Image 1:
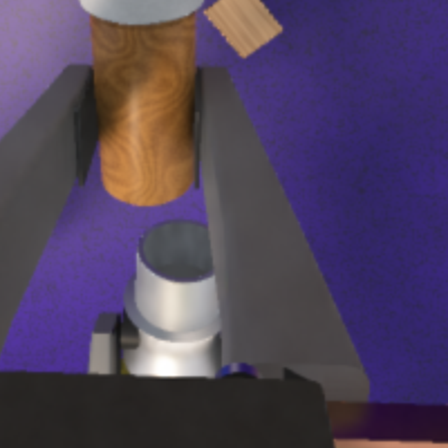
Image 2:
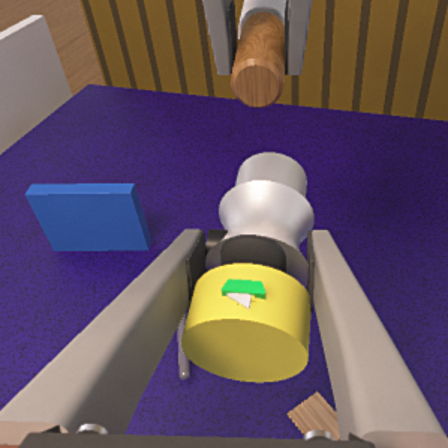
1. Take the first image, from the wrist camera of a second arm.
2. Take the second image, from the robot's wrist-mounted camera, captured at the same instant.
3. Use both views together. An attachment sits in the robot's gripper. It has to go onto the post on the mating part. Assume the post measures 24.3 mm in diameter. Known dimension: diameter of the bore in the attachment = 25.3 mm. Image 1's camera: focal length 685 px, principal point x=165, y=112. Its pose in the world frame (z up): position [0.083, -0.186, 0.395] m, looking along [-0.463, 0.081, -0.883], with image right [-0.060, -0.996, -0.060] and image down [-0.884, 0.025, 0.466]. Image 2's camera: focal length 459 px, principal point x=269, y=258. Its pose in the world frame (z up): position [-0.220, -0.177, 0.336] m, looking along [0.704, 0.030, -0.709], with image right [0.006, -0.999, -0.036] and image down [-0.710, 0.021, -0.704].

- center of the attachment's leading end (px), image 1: x=182, y=249
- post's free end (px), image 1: x=148, y=181
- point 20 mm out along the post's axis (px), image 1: x=149, y=237
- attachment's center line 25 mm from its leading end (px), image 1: x=178, y=302
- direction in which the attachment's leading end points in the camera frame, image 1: [0.04, -0.84, -0.54]
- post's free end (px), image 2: x=256, y=86
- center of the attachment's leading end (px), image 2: x=272, y=180
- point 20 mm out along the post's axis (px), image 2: x=253, y=111
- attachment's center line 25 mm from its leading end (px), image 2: x=265, y=222
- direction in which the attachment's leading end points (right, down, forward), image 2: [0.11, -0.76, 0.64]
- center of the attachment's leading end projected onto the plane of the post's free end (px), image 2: x=276, y=123
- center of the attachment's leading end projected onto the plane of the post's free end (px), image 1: x=183, y=141
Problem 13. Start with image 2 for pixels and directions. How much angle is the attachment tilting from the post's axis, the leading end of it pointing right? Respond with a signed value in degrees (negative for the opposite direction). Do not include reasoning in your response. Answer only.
3
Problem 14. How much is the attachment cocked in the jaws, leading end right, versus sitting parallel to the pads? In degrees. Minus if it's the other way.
4
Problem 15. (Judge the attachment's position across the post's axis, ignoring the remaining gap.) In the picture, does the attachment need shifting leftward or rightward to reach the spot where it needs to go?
It needs shifting leftward.
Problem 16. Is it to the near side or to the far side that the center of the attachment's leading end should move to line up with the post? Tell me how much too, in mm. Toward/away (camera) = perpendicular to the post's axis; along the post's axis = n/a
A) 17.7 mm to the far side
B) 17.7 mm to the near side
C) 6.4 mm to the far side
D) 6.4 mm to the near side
B
